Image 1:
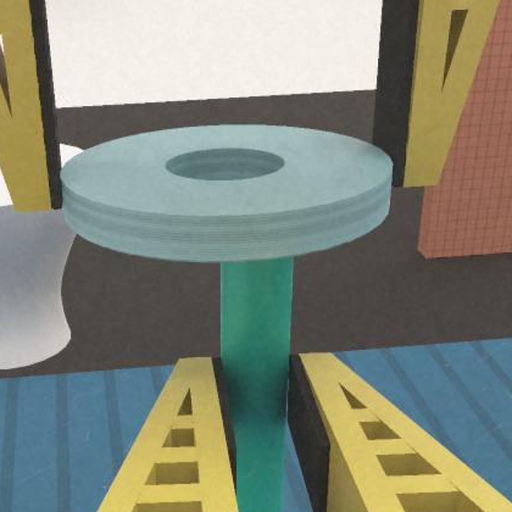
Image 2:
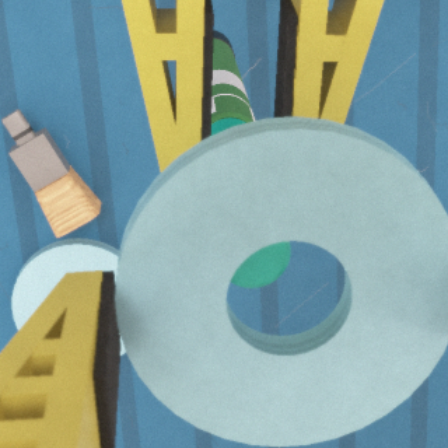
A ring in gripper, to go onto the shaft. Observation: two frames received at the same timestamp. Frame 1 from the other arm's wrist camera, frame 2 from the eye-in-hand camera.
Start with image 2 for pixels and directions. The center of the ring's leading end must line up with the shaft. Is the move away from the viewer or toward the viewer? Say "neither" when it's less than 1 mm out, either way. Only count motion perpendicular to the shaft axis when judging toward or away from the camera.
toward
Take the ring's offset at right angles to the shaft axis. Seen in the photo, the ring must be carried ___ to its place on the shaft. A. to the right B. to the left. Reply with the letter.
B
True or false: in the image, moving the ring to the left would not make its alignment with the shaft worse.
True
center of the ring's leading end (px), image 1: [225, 205]
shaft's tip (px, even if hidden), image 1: [257, 221]
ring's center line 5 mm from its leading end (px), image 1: [224, 164]
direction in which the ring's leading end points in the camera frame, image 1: [0.04, 0.85, 0.52]
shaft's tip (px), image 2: [253, 254]
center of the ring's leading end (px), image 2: [284, 281]
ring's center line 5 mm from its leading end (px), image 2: [289, 299]
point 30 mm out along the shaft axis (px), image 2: [277, 367]
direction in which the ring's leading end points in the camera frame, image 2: [-0.03, -0.47, 0.88]
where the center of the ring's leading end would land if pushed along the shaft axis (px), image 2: [283, 278]
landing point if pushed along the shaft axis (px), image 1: [225, 214]
